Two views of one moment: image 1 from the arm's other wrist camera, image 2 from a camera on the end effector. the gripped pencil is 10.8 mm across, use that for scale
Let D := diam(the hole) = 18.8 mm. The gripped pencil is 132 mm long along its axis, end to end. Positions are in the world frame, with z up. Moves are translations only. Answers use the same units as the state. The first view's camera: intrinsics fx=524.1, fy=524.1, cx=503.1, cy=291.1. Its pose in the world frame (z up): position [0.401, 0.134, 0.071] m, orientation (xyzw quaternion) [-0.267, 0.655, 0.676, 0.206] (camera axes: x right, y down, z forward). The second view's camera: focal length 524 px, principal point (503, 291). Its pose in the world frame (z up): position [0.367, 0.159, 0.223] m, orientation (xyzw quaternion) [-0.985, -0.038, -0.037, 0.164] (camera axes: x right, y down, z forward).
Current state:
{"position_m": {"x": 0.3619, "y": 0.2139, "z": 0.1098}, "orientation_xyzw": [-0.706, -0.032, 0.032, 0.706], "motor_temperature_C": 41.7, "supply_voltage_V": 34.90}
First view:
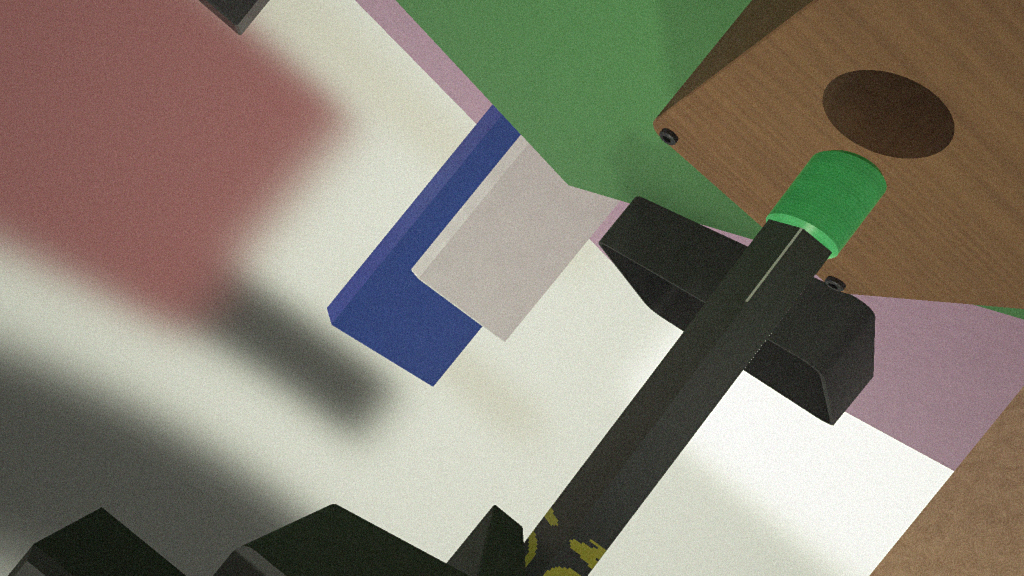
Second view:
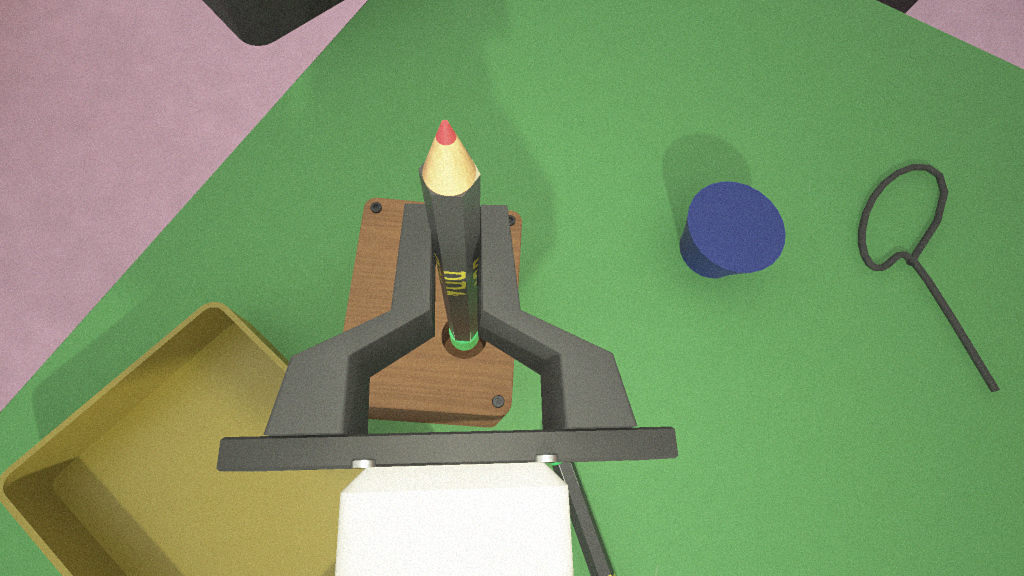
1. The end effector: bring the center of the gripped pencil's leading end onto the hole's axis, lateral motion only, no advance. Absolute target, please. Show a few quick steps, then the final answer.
Now at {"x": 0.3619, "y": 0.2139, "z": 0.1098}
Move by {"x": -0.0002, "y": 0.0033, "z": 0.0000}
x: 0.3619 - 0.0002 = 0.3617
y: 0.2139 + 0.0033 = 0.2172
z: 0.1098 + 0.0000 = 0.1098
=> {"x": 0.3617, "y": 0.2172, "z": 0.1098}
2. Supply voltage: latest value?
34.90 V
